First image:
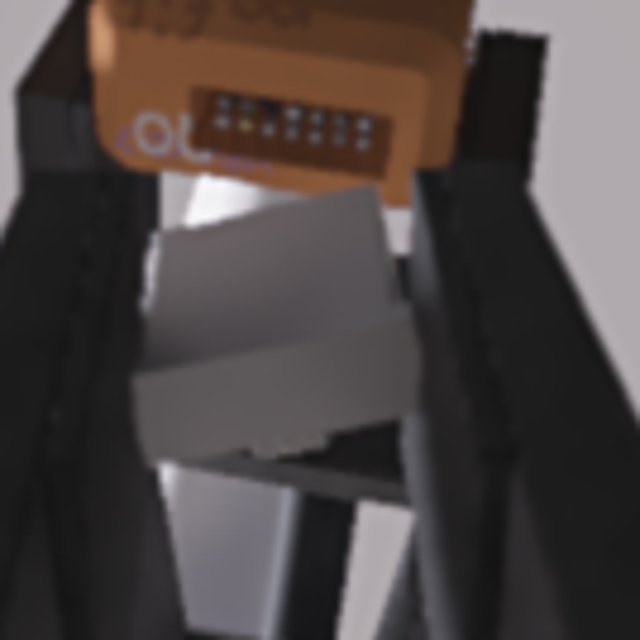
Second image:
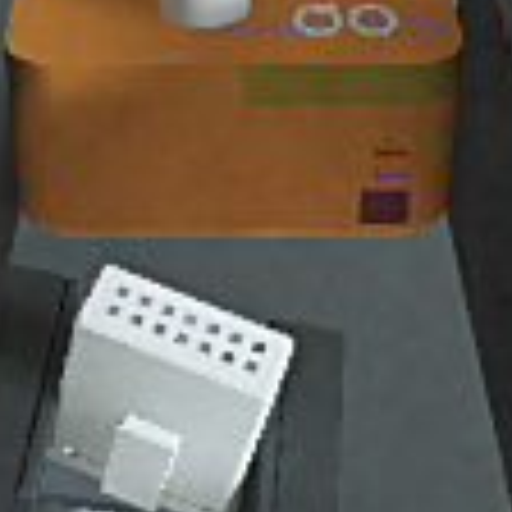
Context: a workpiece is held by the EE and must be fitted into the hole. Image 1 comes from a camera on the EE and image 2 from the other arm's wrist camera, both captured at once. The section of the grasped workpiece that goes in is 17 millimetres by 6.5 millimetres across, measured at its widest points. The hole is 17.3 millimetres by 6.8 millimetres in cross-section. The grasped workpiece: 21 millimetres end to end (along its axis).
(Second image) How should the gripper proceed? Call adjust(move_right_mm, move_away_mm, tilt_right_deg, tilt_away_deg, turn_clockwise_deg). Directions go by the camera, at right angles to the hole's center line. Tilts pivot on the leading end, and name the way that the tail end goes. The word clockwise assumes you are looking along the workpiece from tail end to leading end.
adjust(1.8, -0.1, 11, -13, 17)
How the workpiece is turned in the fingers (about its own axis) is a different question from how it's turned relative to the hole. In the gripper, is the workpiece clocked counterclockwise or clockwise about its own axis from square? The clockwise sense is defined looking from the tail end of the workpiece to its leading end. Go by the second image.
Counterclockwise
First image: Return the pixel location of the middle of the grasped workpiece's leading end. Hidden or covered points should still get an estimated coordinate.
x=274, y=242
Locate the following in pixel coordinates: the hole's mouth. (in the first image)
x=288, y=133
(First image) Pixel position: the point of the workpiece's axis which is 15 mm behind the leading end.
x=276, y=348
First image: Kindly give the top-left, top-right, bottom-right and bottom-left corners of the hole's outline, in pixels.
x=187, y=83, x=395, y=116, x=387, y=182, x=187, y=150
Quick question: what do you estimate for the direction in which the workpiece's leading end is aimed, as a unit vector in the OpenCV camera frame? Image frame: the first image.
[-0.03, -0.47, 0.88]
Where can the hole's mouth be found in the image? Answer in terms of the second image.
x=206, y=189
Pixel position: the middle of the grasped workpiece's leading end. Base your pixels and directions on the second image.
x=186, y=329
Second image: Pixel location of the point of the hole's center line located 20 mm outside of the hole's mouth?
x=208, y=384
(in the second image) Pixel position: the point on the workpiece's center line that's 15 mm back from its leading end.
x=155, y=427
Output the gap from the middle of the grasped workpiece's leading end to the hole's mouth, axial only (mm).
13.9 mm
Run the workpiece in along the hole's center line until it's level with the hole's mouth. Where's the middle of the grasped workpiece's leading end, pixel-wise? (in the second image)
x=183, y=189
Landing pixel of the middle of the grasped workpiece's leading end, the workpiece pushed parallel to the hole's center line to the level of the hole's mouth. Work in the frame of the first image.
x=309, y=136
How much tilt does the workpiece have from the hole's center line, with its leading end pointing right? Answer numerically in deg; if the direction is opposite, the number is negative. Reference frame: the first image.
-9
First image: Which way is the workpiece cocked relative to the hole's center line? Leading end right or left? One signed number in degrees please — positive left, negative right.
9
